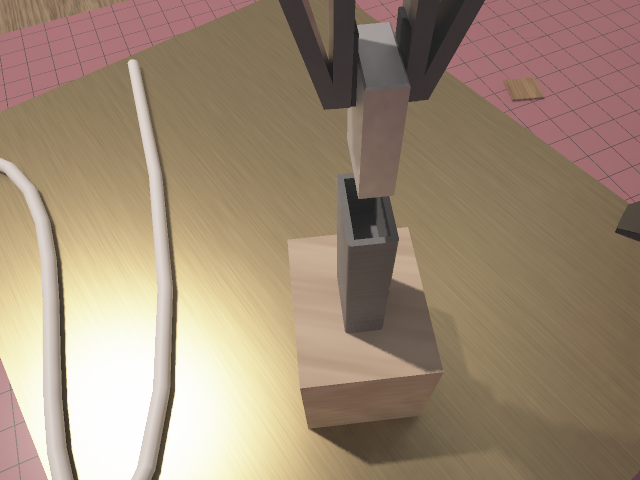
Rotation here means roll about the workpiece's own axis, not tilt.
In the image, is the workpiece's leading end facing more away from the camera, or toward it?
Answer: Away
